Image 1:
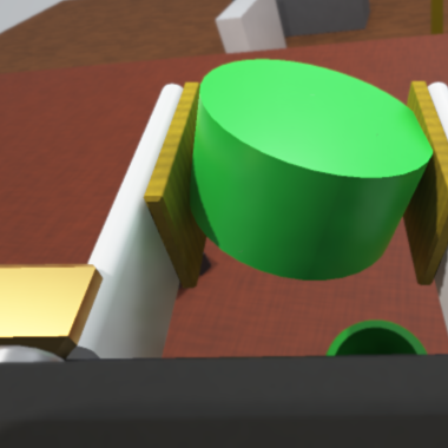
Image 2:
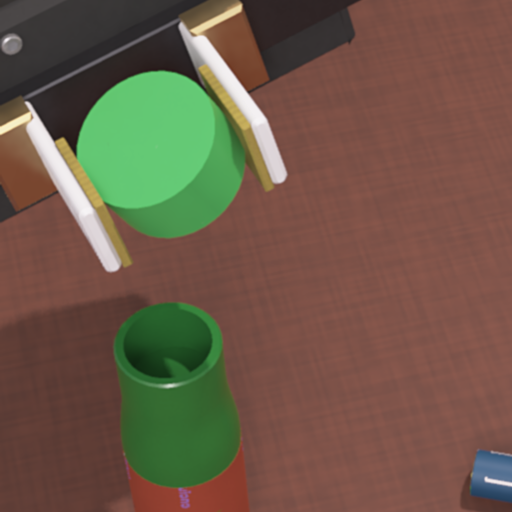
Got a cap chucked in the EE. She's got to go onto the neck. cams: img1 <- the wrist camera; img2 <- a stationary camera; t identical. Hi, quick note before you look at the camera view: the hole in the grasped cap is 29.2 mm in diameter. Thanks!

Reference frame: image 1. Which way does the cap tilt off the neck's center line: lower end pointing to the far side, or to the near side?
Near side
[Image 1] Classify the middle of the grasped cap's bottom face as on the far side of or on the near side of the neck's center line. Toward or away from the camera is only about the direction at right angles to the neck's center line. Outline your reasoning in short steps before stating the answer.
Image 1: lower end at (293, 201), neck at (376, 369)
Image 2: lower end at (178, 171), neck at (167, 342)
Let g be the gap along the axis, d the offset away from image 1's camera, and s the offset to the right in image 1
s ≈ -8.2 mm
In image 1 it looks 26.3 mm out along the axis: 0.42 g + 0.91 d + 0.08 s = 26.3
In image 2 it looks 39.1 mm out along the axis: 0.62 g - 0.71 d - 0.34 s = 39.1
Solving: g = 60.5 mm, d = 1.7 mm
=> Far side
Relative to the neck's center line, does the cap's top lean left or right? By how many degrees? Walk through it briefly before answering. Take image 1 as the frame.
Lower end at (293, 201)
10 mm back along its center line: (308, 151)
If it were straight, that would be at (279, 154)
The difference has a component of 28.0 px right
At about 6.57 px/mm, that's 28.0 / 6.57 = 4.3 mm
Its top leans asin(4.3 / 10) = 25° that way, so its lower end points left
=> 25° right
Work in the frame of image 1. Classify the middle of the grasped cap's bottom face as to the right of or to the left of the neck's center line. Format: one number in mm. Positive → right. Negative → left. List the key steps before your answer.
Lower end at (293, 201), neck at (376, 369)
Gap along the axis ≈ 61.0 mm
Pushed straight on, it lands at (343, 369)
Its miss has a component of 32.0 px left
Scale that way ≈ 3.9 px/mm
Offset = 32.0 / 3.9 = 8.2 mm
=> -8.2
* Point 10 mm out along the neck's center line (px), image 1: (372, 349)
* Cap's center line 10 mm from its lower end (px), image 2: (160, 153)
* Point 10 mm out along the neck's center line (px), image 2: (164, 318)
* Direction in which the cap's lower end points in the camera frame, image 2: [0.28, 0.34, 0.90]
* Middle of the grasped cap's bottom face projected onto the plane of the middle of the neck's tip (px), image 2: (198, 332)
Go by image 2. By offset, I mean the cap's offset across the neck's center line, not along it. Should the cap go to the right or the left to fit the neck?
It should go to the left.
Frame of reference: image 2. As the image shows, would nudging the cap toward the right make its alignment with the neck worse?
Yes
